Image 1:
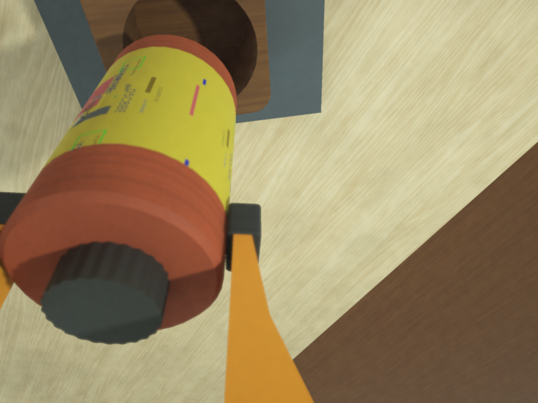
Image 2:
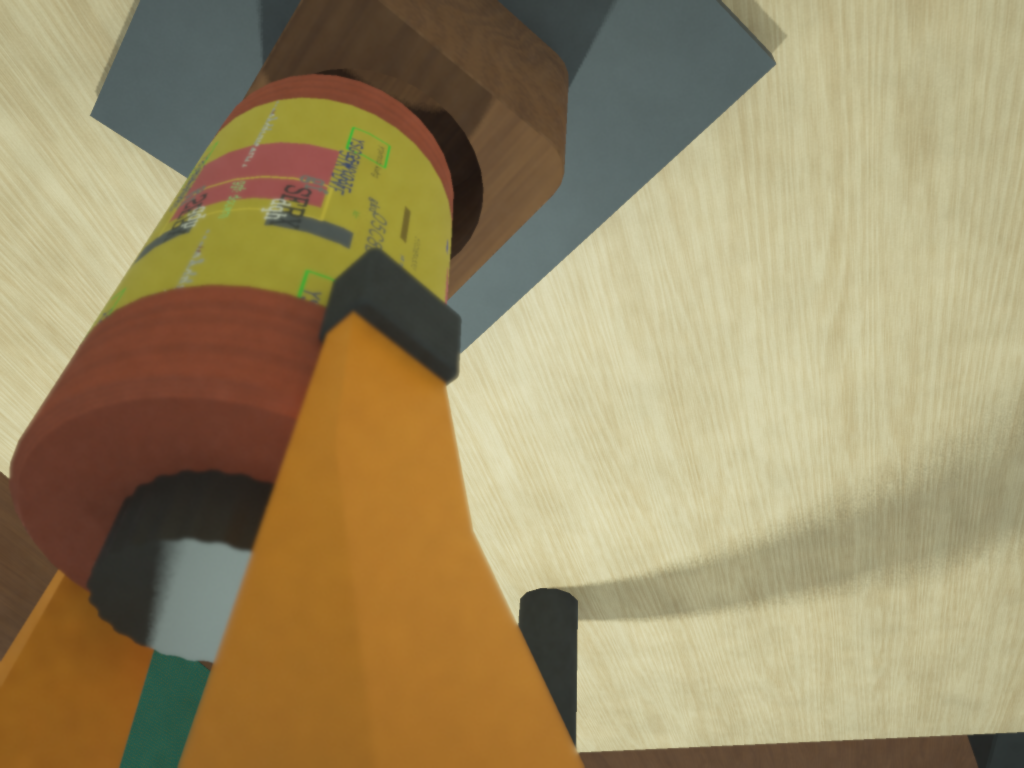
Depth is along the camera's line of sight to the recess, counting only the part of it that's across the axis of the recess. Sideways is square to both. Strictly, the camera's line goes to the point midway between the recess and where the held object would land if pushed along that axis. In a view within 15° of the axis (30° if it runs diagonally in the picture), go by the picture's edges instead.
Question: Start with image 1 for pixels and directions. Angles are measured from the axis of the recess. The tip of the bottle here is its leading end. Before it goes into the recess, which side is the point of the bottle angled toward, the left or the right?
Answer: It's angled toward the right.

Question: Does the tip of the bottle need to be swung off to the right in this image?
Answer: No.

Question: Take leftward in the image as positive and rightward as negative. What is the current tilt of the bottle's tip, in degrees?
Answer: -6°

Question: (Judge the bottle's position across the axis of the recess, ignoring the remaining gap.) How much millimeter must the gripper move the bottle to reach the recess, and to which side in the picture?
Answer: 7.6 mm to the right

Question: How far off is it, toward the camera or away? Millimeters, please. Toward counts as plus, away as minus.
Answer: -11.8 mm

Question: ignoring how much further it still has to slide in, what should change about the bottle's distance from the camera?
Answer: make it closer
